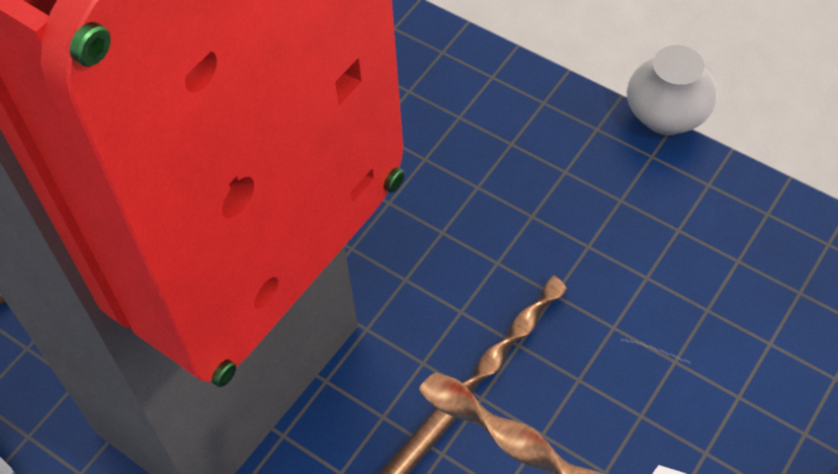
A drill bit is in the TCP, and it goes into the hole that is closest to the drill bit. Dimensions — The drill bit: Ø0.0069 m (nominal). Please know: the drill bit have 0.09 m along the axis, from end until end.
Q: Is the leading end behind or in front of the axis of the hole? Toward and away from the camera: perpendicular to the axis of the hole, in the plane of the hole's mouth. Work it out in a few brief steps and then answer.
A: Leading end at [428, 381], hole at [266, 292]
Gap along the axis ≈ 40.3 mm
Pushed straight in, it lands at [271, 280]
Its miss has a component of 2.3 px toward the viewer
Scale that way ≈ 1.97 px/mm
Offset = 2.3 / 1.97 = 1.2 mm
=> In front
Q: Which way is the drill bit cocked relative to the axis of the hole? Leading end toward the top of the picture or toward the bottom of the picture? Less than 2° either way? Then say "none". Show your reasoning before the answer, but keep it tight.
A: Leading end at [428, 381]
20 mm back along its center line: [512, 436]
If it were straight, that would be at [512, 436]
The difference has a component of 0.0 px toward the bottom of the picture
At about 5.22 px/mm, that's 0.0 / 5.22 = 0.0 mm
Its tail end leans asin(0.0 / 20) = 0° that way
=> none
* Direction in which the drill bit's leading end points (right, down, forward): [-0.81, -0.49, 0.33]
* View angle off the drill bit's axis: 74°
